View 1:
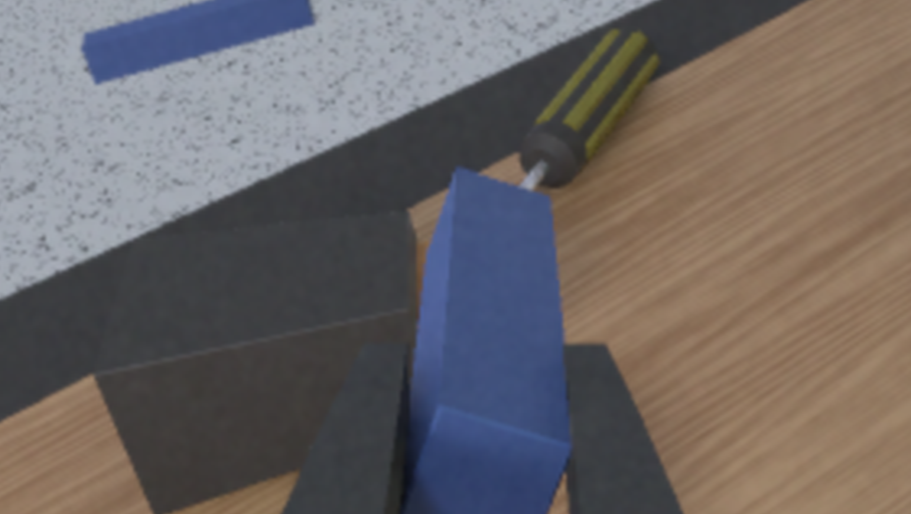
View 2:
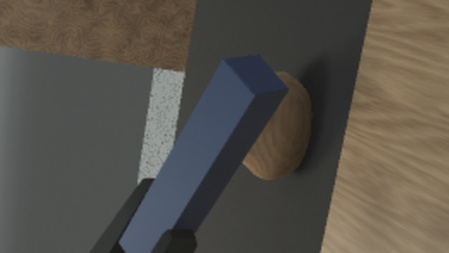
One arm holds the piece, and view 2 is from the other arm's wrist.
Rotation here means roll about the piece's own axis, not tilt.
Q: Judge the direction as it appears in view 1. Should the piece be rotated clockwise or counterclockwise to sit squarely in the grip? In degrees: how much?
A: counterclockwise, 19 deg
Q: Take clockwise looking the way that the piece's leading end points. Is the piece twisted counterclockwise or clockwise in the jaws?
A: clockwise
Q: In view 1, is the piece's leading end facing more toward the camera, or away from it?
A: away
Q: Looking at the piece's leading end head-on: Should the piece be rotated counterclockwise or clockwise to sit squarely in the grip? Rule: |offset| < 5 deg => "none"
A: clockwise
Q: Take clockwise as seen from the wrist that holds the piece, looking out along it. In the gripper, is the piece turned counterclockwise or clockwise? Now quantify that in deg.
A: clockwise, 19 deg
